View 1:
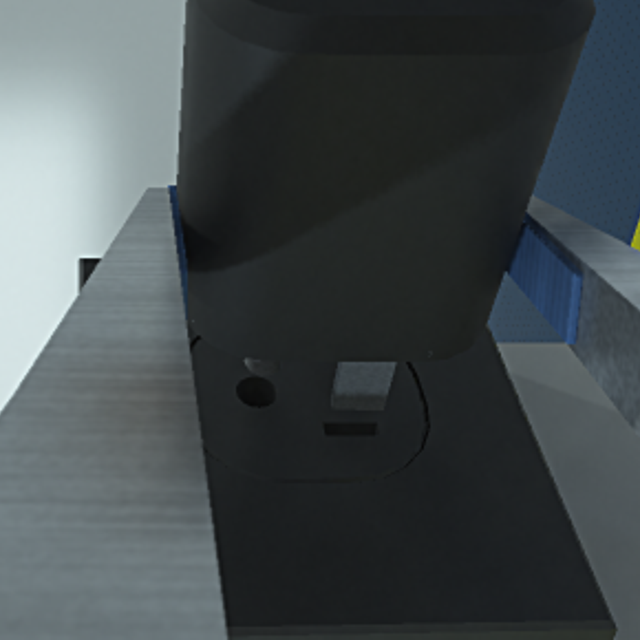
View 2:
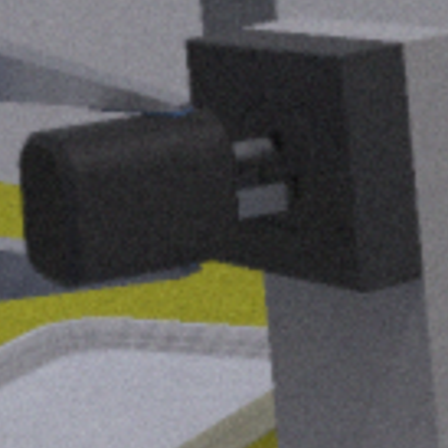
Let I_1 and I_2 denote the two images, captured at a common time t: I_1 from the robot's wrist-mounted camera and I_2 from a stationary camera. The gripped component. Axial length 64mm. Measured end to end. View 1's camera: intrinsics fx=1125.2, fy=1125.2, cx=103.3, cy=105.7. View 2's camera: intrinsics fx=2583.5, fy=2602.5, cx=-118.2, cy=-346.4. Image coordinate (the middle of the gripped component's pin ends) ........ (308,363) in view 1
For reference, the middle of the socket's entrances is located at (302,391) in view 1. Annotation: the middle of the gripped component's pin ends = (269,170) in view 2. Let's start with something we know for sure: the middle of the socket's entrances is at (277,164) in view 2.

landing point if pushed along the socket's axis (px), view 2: (280,168)
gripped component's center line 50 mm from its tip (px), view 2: (92,202)
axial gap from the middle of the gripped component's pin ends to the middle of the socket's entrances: 3.6 mm
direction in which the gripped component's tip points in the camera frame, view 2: [0.91, -0.07, 0.41]

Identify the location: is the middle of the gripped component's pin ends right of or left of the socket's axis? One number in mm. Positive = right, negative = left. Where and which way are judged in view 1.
0.4
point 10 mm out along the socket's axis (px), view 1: (309,334)

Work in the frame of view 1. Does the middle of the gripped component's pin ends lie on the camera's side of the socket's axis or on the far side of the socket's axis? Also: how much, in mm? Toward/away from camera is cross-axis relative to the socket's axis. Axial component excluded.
far side, 1.5 mm

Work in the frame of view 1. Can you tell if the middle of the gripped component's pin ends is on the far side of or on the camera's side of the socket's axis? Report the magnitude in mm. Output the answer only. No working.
far side, 1.5 mm

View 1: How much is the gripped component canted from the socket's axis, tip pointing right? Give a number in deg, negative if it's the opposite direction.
-2

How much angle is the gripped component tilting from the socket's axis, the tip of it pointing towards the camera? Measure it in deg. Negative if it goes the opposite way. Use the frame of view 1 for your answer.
-8
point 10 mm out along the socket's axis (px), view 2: (246,171)
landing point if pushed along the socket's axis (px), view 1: (306,383)
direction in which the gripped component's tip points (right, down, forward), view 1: [0.01, 0.75, 0.66]

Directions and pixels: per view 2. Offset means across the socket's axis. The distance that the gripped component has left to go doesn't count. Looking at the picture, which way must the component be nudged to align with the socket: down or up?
Up

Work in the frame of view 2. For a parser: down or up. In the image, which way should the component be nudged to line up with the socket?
up
